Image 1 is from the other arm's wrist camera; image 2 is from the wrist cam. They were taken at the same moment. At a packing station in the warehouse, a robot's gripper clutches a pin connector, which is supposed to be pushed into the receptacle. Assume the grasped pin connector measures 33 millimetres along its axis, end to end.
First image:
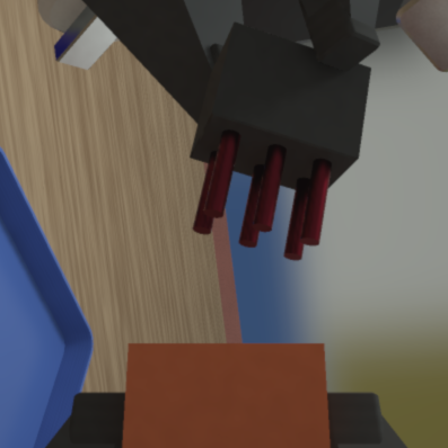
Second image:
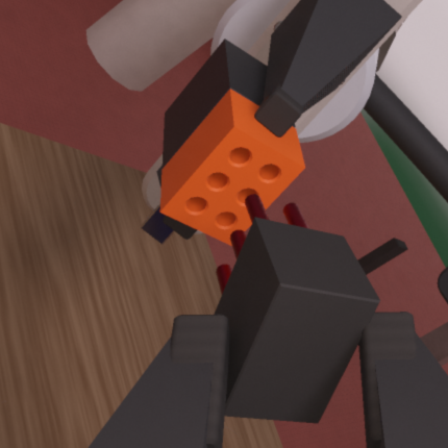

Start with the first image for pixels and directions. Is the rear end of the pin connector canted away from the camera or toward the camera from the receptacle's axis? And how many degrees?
0°
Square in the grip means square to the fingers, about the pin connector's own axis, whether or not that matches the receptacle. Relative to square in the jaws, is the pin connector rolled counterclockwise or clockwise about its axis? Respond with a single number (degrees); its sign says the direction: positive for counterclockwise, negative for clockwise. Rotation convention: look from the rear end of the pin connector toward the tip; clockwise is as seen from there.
-23
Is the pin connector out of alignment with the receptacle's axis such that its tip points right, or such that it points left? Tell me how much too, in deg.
Left, 11°
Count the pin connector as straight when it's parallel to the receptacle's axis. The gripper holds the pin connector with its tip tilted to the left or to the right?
The tip is tilted to the left.
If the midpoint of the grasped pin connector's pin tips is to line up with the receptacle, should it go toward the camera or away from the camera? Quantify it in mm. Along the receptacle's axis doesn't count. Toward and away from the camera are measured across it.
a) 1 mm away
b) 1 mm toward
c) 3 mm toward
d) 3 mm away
a
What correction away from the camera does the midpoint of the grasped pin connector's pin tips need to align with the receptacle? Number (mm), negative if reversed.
+1
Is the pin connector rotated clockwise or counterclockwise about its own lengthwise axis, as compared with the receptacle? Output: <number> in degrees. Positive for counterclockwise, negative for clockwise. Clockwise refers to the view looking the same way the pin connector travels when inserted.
+15
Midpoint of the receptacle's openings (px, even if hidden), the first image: [226, 359]
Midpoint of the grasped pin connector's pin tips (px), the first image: [254, 236]
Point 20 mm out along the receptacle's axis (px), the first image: [226, 236]
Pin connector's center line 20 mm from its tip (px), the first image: [275, 131]
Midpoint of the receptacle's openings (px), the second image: [232, 189]
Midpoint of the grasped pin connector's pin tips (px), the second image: [257, 240]
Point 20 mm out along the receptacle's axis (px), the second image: [238, 254]
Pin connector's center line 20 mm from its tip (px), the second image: [281, 305]
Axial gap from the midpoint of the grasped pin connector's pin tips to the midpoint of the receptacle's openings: 20 mm
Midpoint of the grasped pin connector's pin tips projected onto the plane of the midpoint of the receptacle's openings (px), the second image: [249, 178]
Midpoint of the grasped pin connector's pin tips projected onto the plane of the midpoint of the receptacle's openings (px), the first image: [256, 357]
